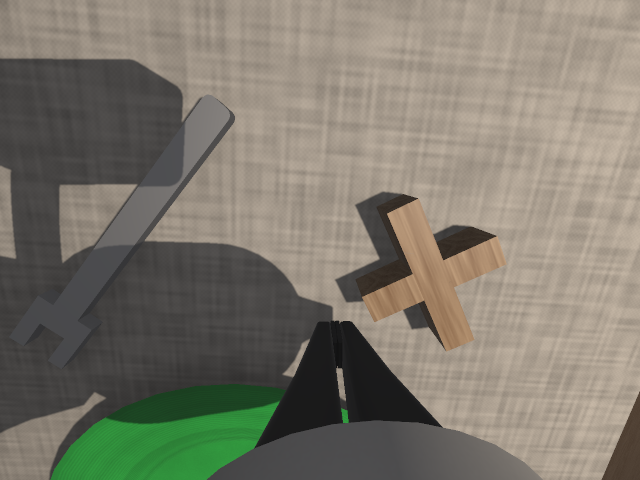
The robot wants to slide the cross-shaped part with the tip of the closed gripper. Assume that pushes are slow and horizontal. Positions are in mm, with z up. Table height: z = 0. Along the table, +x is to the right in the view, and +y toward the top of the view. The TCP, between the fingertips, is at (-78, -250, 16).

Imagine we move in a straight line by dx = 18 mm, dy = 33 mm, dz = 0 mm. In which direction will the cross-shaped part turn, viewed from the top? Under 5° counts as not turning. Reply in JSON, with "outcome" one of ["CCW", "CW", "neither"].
{"outcome": "CW"}

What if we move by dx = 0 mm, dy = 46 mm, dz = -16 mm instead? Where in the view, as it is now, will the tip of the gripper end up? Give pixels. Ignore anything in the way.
(333, 237)
